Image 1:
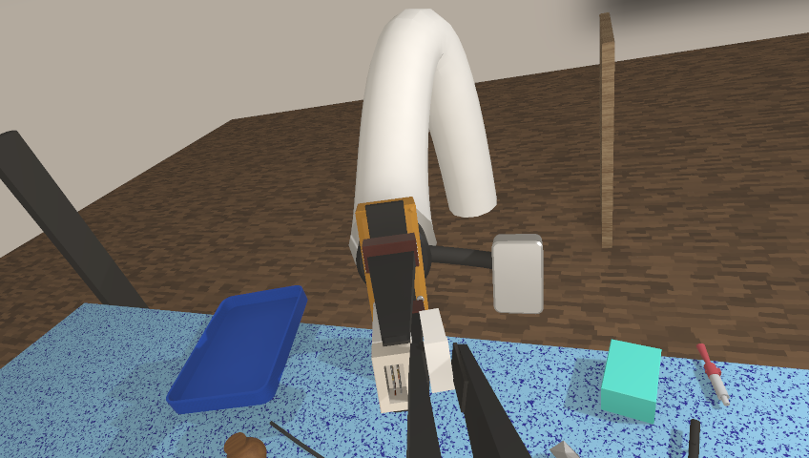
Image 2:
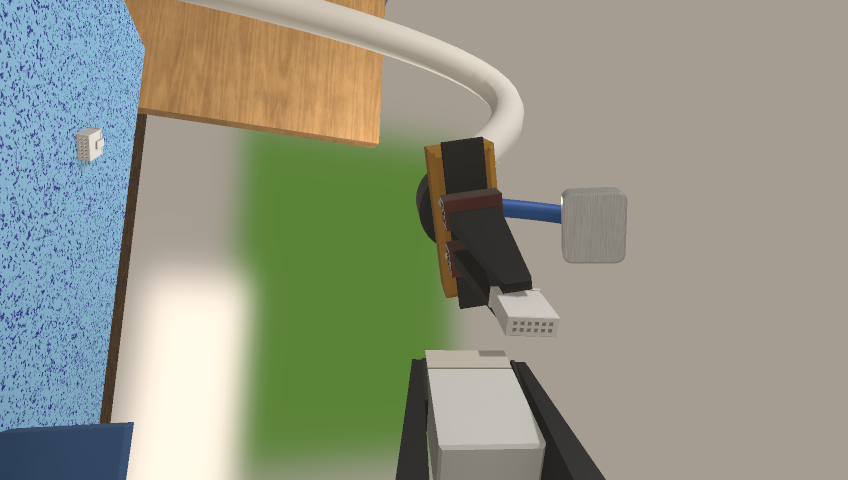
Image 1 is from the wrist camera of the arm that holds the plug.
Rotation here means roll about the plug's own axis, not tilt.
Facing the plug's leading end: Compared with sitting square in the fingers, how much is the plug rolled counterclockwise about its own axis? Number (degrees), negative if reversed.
-12

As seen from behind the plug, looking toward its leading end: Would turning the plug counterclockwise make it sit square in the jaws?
no

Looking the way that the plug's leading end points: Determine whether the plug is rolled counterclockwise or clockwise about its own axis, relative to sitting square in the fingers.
counterclockwise

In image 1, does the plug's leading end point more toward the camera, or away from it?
away

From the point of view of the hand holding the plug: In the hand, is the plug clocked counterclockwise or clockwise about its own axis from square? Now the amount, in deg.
counterclockwise, 12 degrees
